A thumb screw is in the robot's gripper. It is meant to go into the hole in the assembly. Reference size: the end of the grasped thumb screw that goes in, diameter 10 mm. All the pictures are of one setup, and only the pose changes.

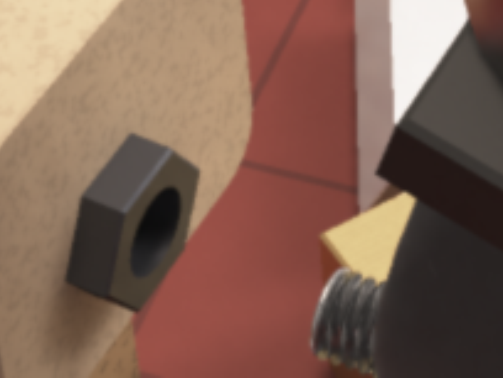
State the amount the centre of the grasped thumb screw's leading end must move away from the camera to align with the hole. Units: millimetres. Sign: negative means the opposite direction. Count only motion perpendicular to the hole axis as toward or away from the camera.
2.4
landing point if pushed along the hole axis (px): (144, 237)
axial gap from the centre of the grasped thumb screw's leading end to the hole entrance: 22.7 mm

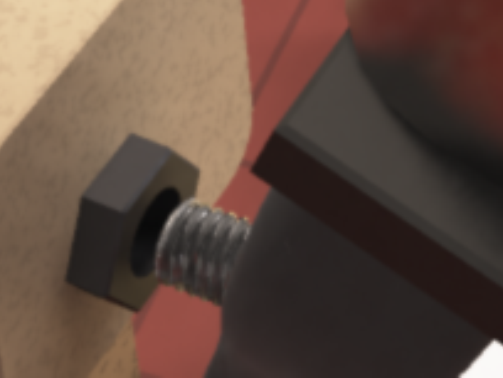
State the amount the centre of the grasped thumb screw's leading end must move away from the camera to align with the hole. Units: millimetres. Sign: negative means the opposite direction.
0.0
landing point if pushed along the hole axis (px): (156, 232)
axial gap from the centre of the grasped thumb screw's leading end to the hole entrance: 2.6 mm

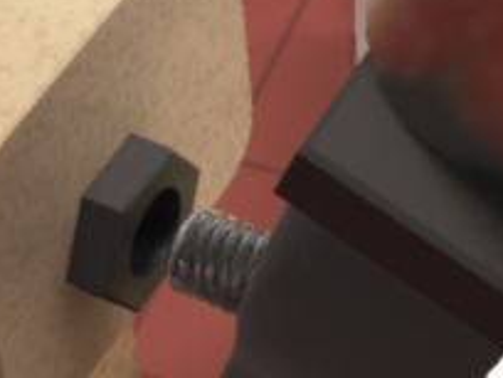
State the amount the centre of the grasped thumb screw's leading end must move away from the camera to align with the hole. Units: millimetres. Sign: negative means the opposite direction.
-4.3
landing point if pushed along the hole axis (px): (169, 239)
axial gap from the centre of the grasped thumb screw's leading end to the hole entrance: 2.5 mm
